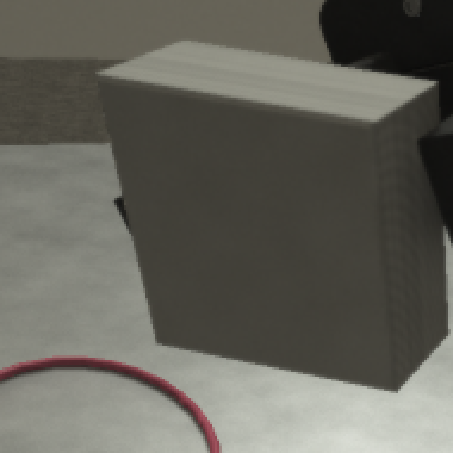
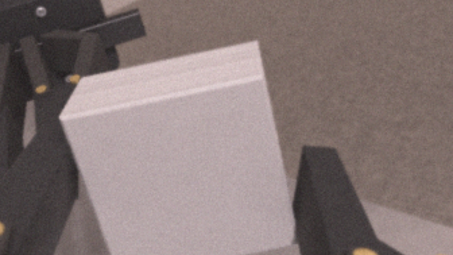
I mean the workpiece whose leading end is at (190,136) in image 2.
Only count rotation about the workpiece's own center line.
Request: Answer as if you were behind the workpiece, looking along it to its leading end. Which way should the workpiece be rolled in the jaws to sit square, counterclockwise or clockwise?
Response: clockwise
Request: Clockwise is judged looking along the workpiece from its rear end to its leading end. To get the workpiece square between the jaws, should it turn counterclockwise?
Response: no
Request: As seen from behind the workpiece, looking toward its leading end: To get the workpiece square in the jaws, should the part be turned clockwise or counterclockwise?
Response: clockwise
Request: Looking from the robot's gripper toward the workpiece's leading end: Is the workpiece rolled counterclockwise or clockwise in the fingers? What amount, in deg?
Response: counterclockwise, 18.6°
